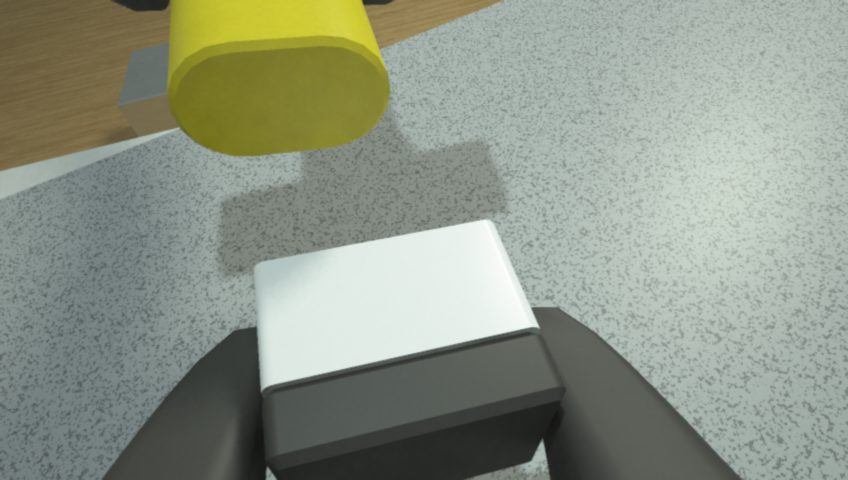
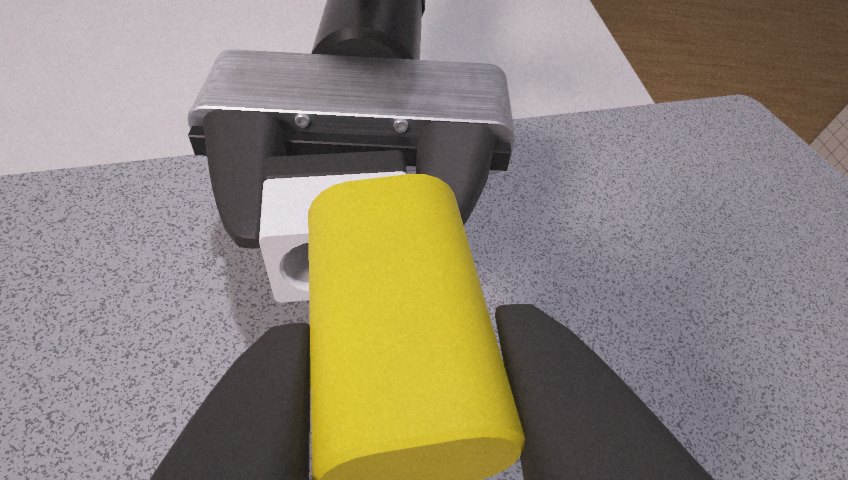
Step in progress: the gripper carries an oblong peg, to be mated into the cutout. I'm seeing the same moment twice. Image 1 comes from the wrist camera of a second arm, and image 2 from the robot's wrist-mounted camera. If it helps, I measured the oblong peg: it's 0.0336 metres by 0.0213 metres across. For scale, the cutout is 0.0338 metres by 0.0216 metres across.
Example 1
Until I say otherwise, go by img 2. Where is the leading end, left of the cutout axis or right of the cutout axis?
Right

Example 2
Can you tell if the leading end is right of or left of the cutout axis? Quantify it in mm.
Right, 11.3 mm

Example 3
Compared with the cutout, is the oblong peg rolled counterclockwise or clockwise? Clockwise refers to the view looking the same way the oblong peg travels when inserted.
Counterclockwise

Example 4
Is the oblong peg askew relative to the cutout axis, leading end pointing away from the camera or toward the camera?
Away

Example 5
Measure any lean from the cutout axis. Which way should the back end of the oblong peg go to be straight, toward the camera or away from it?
Away from the camera, by 2°.

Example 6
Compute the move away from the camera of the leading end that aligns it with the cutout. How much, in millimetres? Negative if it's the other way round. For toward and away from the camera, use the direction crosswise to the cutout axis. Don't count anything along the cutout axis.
35.4

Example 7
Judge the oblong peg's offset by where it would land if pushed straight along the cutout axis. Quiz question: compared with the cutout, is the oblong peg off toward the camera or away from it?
Toward it

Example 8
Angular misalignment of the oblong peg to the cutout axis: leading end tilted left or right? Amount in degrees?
Left, 1°

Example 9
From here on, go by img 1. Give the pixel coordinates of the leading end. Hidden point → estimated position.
(285,105)

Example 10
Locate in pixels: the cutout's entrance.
(382,290)

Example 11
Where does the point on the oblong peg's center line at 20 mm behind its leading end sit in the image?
(274,34)

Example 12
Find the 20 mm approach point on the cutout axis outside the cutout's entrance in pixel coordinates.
(364,215)

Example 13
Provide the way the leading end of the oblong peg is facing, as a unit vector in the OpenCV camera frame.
[0.25, 0.77, -0.59]

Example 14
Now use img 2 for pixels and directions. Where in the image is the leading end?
(382,210)

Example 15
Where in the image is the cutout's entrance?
(342,266)

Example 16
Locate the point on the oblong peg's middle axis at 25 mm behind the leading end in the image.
(396,298)

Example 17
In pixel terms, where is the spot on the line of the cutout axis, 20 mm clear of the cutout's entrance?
(346,325)

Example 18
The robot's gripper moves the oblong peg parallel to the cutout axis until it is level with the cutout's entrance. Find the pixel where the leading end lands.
(377,171)

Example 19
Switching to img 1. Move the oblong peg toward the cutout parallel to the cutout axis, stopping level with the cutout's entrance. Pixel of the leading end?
(293,161)

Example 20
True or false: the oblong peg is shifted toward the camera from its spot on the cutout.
True
